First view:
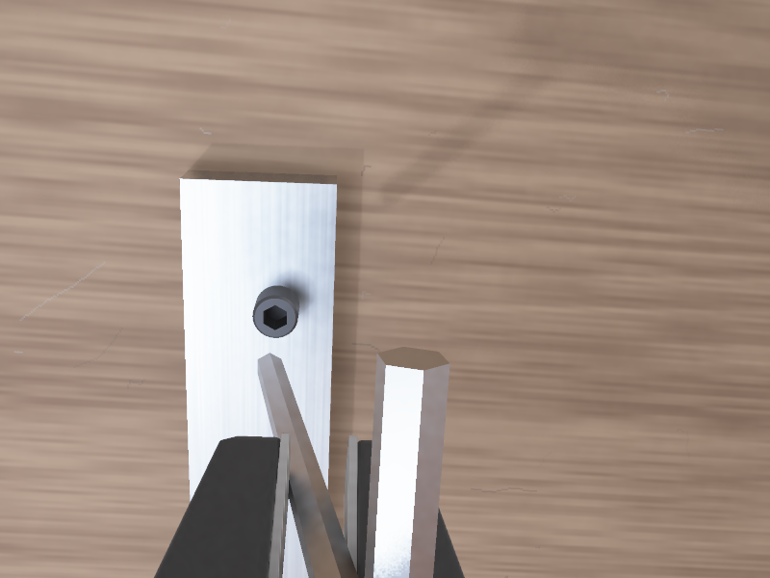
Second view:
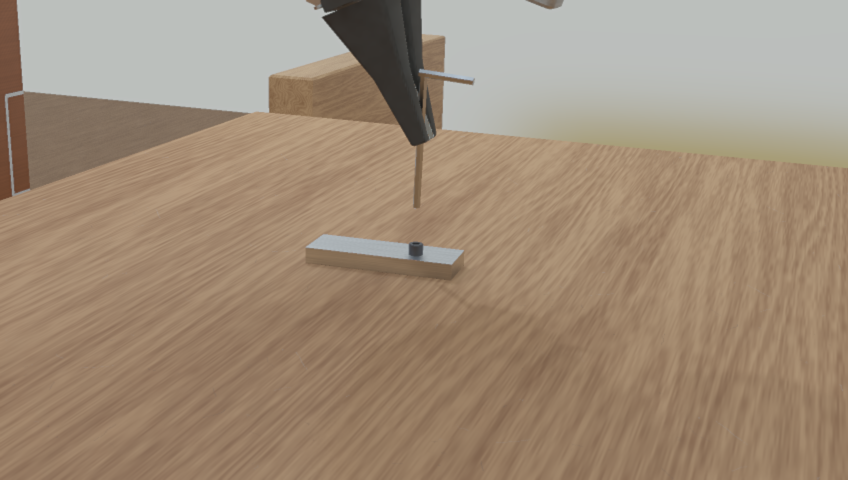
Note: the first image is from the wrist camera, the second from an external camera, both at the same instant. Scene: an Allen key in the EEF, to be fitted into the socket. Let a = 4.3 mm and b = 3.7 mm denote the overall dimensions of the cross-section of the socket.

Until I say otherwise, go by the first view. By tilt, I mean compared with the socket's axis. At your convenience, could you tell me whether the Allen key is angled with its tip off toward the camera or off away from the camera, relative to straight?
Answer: Away

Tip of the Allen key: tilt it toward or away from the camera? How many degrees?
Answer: Toward, 6°

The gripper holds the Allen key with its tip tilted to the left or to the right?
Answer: The tip is tilted to the left.

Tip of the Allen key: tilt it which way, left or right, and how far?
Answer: 9° to the right

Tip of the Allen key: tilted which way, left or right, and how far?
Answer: 9° to the left
